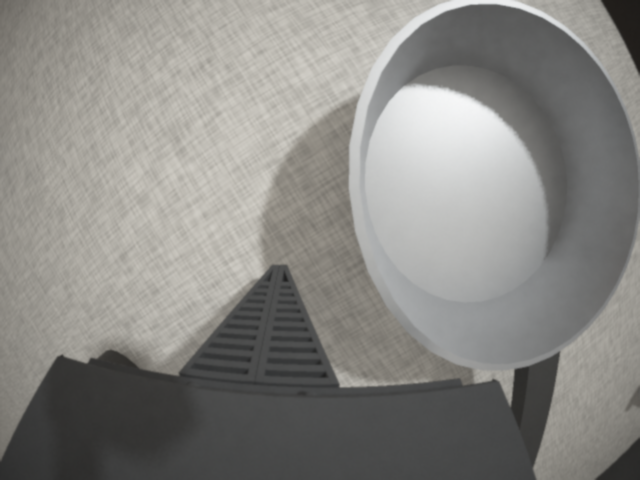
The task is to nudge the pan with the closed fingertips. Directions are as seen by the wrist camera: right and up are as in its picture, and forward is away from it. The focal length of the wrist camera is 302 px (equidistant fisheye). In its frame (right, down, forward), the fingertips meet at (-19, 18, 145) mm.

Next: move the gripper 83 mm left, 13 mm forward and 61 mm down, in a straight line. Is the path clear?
Yes
